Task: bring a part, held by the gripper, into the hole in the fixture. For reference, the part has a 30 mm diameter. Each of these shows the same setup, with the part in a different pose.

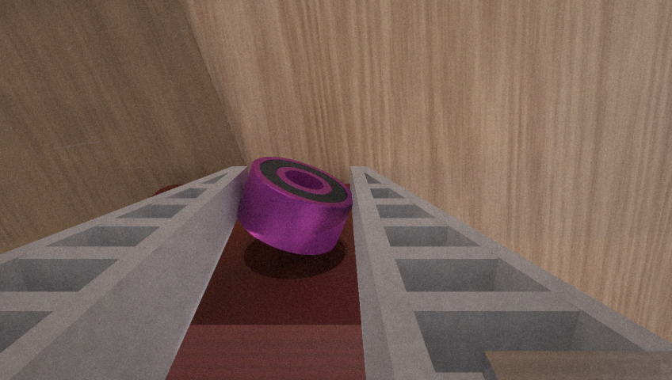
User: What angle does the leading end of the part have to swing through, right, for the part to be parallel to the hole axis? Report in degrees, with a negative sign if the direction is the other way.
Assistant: 21

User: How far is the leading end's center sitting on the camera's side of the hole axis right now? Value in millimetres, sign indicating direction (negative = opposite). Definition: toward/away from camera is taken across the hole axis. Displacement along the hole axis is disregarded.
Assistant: 2.7
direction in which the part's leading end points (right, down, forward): [-0.35, 0.88, 0.32]
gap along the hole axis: 9.9 mm

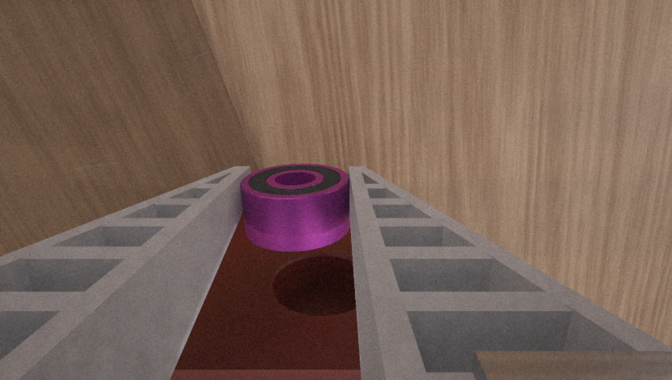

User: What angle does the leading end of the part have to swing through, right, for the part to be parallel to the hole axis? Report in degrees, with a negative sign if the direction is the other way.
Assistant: -2

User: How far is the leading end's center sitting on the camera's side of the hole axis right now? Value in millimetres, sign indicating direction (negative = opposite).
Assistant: -0.7
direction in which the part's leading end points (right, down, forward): [0.03, 0.94, 0.34]
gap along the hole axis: 18.5 mm

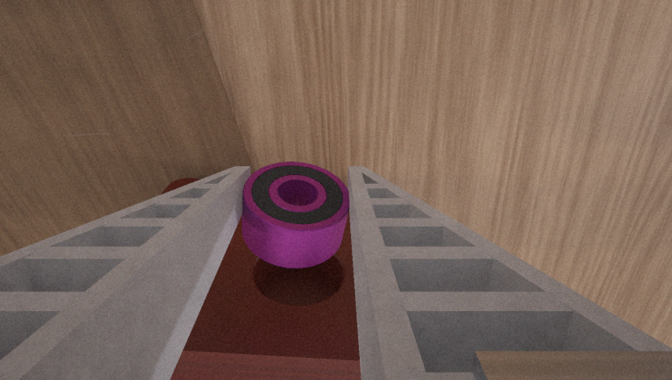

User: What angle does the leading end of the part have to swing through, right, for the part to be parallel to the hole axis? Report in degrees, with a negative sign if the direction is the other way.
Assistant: 4

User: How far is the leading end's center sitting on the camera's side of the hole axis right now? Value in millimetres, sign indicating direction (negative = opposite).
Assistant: 5.3
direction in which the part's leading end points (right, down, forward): [-0.16, 0.78, 0.61]
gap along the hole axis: 20.7 mm

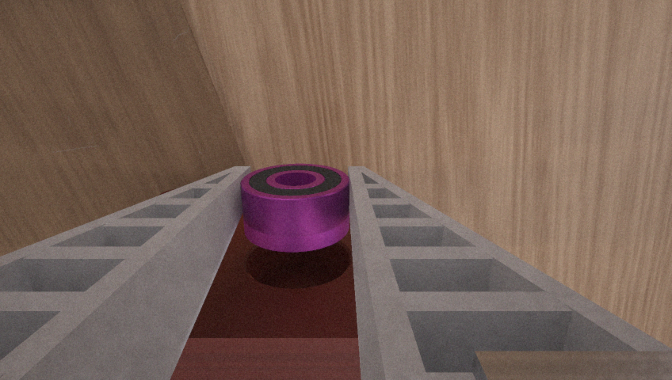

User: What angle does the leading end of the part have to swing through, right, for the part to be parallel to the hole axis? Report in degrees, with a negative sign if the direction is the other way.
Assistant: 0

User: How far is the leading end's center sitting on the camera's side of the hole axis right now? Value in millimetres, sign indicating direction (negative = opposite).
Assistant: 0.0
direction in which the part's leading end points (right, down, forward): [0.00, 0.94, 0.34]
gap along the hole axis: 10.2 mm
